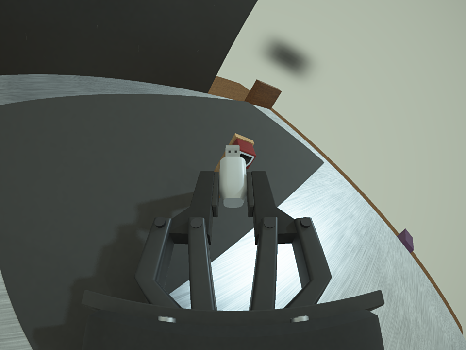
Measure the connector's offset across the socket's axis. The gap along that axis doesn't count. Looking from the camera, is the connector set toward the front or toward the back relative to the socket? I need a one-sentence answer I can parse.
It is set toward the front.
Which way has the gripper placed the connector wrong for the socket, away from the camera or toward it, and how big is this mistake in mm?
Toward the camera, 10 mm.
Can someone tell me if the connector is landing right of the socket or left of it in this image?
It's landing left of it.
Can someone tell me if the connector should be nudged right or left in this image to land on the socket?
It should be nudged right.
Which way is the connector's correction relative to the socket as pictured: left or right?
Right
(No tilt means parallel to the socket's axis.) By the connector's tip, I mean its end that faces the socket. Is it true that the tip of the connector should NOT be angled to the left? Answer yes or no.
no
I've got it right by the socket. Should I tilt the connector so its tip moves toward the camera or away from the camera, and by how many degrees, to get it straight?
Tip away from the camera, 9°
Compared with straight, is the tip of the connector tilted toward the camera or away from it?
The tip is tilted 9° toward the camera.
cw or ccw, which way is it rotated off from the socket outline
ccw
